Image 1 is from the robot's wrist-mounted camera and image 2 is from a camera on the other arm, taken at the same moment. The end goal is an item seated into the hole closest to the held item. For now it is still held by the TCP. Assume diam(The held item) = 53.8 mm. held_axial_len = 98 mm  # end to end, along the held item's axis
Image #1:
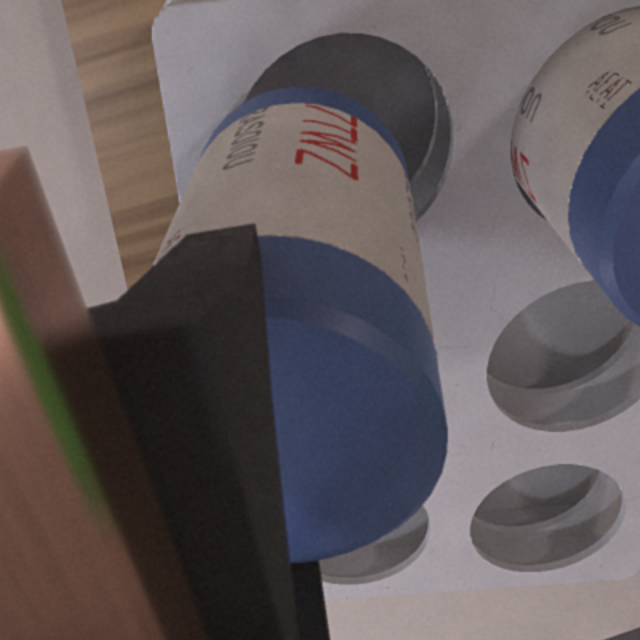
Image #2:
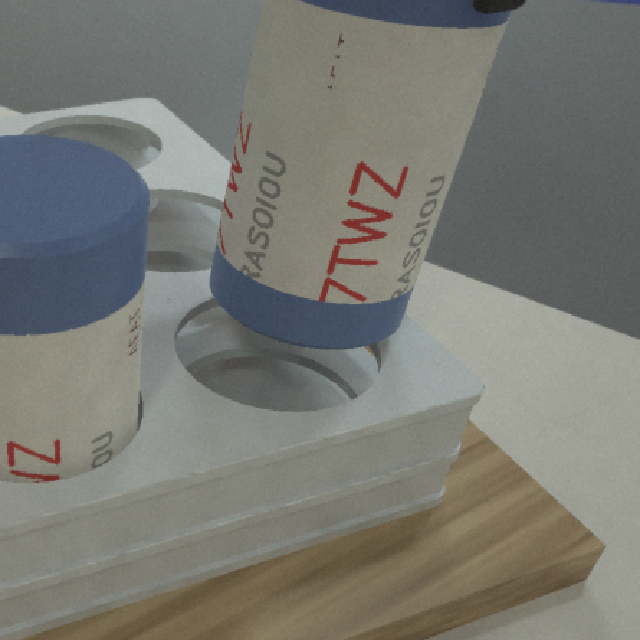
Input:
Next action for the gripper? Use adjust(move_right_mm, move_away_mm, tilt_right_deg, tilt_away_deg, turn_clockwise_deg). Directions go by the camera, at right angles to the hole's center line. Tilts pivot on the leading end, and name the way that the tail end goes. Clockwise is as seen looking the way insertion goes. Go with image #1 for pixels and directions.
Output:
adjust(12.2, -5.2, 6, -1, 0)
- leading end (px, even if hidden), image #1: [302, 194]
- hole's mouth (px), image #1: [343, 153]
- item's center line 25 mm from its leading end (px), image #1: [296, 238]
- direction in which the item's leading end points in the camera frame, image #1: [0.08, -0.62, 0.78]
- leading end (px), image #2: [303, 301]
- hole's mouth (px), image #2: [276, 345]
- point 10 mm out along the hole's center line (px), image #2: [281, 315]
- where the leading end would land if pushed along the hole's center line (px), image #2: [298, 324]
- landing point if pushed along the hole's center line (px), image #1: [300, 183]
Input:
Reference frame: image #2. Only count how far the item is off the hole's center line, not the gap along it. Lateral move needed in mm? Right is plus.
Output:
-5 mm
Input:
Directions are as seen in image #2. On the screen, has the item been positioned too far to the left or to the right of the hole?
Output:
It has been positioned too far to the right.
